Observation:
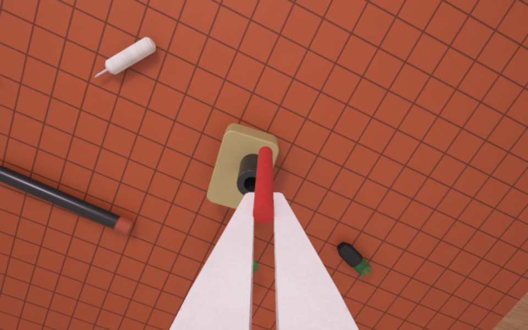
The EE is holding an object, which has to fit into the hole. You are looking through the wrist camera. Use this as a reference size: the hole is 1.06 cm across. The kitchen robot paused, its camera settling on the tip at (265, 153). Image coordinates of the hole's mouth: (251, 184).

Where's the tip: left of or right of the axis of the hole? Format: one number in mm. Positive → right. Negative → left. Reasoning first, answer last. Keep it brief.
Tip at (265, 153), hole at (251, 184)
Gap along the axis ≈ 18.9 mm
Pushed straight in, it lands at (265, 143)
Its miss has a component of 12.1 px right
Scale that way ≈ 1.54 px/mm
Offset = 12.1 / 1.54 = 7.9 mm
Answer: 7.9
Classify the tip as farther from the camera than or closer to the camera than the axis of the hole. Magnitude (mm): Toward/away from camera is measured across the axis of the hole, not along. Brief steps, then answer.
Tip at (265, 153), hole at (251, 184)
Gap along the axis ≈ 18.9 mm
Pushed straight in, it lands at (265, 143)
Its miss has a component of 41.3 px closer to the camera
Scale that way ≈ 1.44 px/mm
Offset = 41.3 / 1.44 = 28.7 mm
Answer: 28.7 mm closer
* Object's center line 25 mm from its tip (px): (265, 168)
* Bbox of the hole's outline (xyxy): [243, 176, 259, 191]
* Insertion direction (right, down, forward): [0.00, -0.36, 0.93]
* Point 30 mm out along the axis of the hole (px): (250, 205)
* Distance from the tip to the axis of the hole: 29.8 mm
